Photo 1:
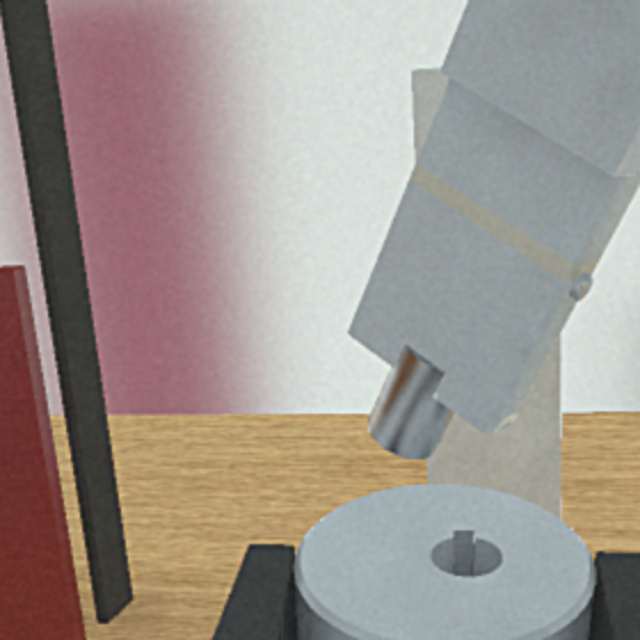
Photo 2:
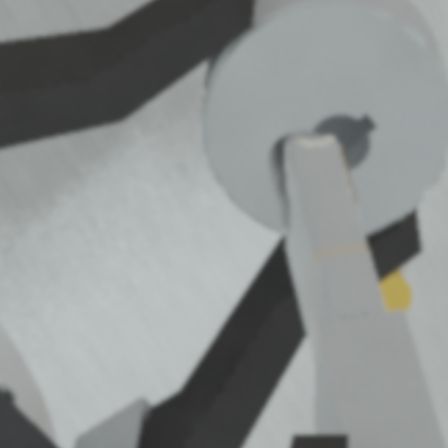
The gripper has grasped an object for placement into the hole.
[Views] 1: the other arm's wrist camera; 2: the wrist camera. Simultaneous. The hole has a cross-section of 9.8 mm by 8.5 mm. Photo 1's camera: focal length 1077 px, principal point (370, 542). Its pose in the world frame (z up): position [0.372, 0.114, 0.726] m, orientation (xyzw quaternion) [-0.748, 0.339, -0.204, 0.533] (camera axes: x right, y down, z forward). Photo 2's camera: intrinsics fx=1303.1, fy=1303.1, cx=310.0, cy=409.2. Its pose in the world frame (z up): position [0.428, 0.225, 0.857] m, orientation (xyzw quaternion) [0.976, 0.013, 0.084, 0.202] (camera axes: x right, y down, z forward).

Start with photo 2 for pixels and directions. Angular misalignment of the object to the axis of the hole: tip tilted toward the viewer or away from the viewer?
toward
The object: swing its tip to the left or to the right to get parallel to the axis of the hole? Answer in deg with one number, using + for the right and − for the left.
8
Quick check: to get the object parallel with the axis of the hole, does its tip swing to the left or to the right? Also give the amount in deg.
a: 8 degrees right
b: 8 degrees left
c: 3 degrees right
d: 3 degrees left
a
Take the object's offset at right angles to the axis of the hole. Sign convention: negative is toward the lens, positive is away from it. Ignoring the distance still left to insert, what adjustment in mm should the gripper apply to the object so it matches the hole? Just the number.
6
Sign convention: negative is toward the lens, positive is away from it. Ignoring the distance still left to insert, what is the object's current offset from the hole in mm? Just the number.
-6
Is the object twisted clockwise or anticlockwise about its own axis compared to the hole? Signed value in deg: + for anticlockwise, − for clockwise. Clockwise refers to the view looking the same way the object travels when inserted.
-36
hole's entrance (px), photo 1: (466, 556)
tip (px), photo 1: (400, 437)
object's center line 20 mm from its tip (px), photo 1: (476, 274)
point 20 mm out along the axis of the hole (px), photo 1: (474, 401)
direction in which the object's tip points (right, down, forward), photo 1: [-0.36, 0.74, 0.57]
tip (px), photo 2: (298, 154)
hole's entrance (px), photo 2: (339, 143)
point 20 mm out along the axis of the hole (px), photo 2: (345, 205)
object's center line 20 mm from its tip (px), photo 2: (329, 269)
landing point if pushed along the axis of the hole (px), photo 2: (297, 106)
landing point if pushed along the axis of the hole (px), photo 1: (399, 562)
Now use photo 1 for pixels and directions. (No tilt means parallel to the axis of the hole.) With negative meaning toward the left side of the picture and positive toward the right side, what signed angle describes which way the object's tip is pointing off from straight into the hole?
-21°
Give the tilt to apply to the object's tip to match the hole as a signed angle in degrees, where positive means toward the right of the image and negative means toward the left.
+21°
